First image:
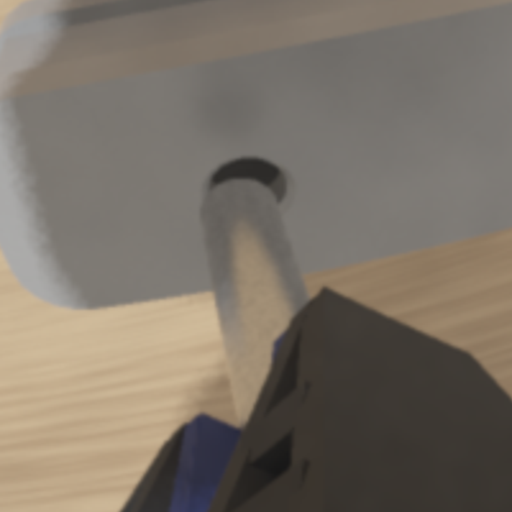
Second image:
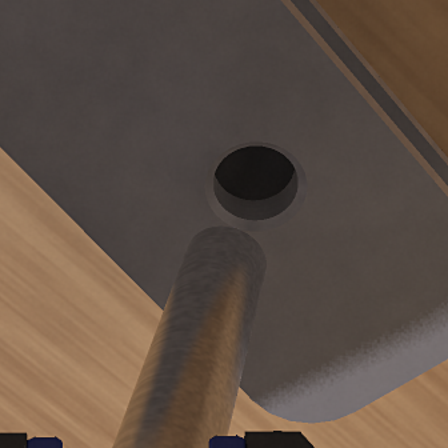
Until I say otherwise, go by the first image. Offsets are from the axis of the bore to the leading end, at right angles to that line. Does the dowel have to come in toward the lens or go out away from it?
out

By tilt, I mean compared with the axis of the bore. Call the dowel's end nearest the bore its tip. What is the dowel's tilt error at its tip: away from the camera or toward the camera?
The tip is off by 9° away from the camera.

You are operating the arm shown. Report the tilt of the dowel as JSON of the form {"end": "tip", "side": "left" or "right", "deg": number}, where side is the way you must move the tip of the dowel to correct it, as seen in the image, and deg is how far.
{"end": "tip", "side": "right", "deg": 4}

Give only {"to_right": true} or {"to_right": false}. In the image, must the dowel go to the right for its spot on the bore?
{"to_right": true}

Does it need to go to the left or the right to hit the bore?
right
